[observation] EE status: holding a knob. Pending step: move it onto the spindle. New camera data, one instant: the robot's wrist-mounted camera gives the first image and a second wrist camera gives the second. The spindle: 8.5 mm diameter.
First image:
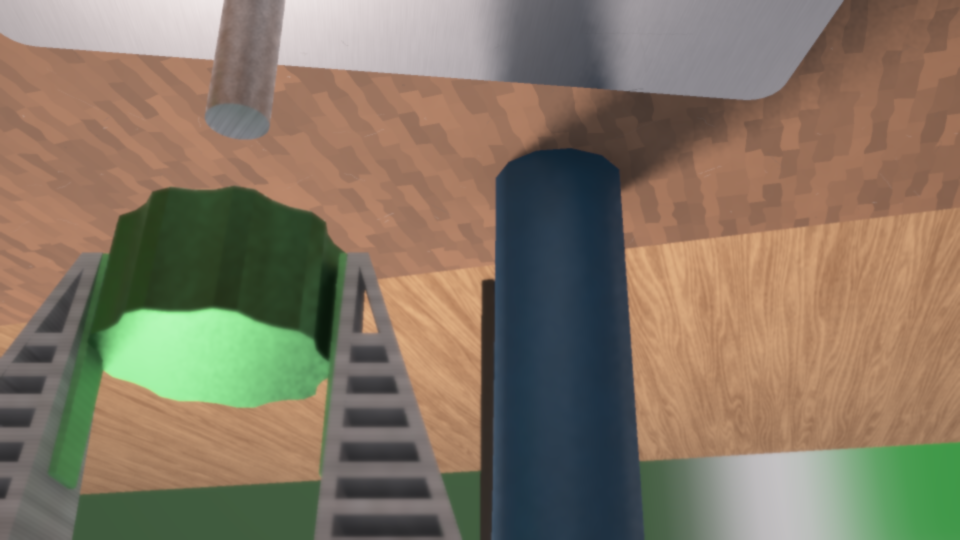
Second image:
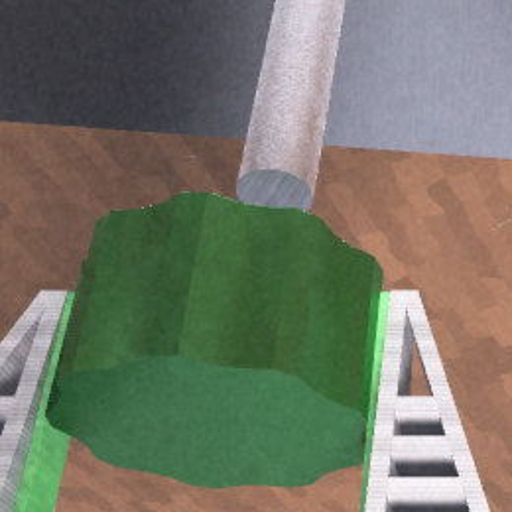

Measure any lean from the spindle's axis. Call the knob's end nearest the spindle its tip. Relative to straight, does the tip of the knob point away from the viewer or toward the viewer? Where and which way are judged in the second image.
toward
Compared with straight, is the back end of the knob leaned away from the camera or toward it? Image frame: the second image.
Away from the camera
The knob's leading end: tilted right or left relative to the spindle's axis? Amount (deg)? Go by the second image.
left, 1 deg
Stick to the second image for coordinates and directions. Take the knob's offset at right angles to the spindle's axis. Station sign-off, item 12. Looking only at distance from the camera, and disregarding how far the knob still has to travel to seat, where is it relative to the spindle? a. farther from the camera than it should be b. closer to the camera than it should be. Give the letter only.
b
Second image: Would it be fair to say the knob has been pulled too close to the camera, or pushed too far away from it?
pulled
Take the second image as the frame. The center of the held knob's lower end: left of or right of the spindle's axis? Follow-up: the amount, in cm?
left, 0.19 cm
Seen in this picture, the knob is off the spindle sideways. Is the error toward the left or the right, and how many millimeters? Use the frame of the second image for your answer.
Toward the left, 1.9 mm
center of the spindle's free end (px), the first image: (237, 122)
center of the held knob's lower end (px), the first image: (234, 247)
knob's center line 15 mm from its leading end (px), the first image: (217, 350)
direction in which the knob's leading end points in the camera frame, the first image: [0.00, -0.87, 0.50]
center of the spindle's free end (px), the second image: (274, 194)
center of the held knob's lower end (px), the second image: (239, 277)
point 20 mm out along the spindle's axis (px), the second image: (247, 342)
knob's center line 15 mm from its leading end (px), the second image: (216, 413)
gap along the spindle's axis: 1.60 cm
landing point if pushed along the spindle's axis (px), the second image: (262, 159)
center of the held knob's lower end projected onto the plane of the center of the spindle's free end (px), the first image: (248, 145)
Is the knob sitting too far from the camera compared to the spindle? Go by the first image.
Yes
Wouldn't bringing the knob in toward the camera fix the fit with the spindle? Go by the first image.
Yes
